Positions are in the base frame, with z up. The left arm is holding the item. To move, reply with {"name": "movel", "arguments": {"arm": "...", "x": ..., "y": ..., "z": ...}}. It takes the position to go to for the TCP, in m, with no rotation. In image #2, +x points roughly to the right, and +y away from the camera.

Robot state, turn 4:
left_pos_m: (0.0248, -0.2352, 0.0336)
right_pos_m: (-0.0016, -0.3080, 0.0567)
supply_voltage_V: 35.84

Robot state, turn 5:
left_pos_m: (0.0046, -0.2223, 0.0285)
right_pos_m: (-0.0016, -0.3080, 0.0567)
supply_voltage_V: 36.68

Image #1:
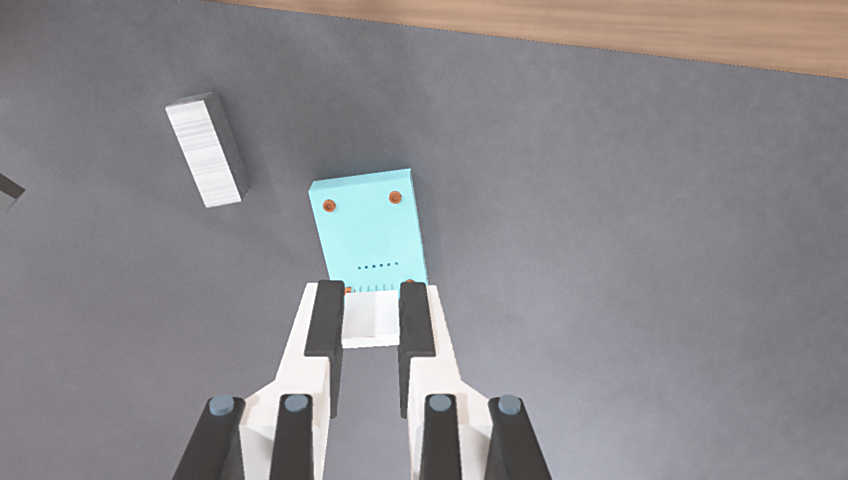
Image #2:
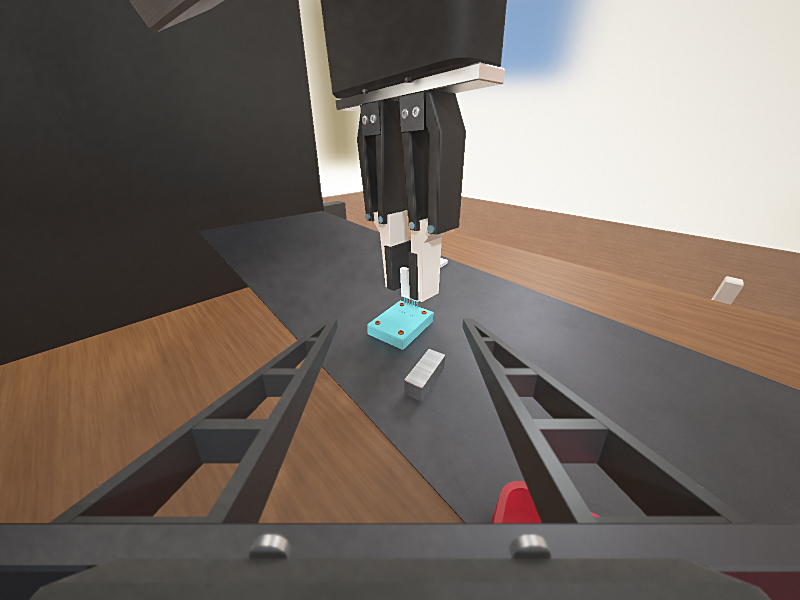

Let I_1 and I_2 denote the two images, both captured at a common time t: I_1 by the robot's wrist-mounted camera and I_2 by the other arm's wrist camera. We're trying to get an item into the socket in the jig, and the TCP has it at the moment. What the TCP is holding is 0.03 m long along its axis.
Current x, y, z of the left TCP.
(0.0046, -0.2223, 0.0285)
